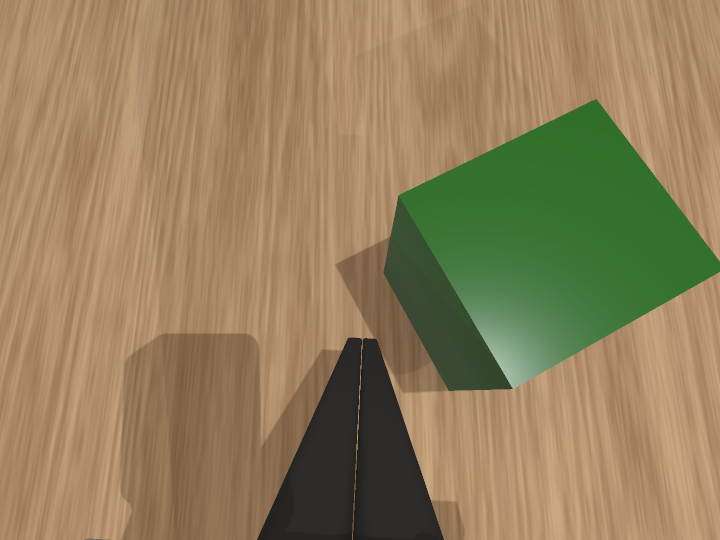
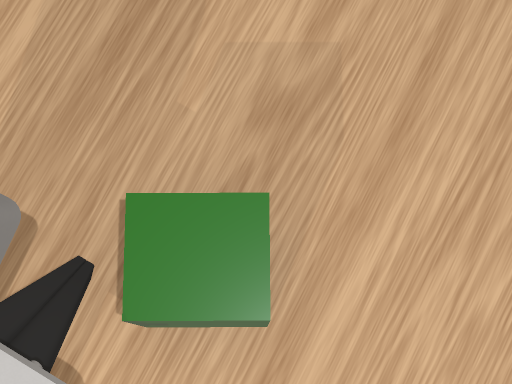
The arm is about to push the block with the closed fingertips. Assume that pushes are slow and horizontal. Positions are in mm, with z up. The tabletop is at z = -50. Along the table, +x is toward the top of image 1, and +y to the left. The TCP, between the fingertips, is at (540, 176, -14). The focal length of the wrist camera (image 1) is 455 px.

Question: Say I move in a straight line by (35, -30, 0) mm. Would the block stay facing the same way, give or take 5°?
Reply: No.
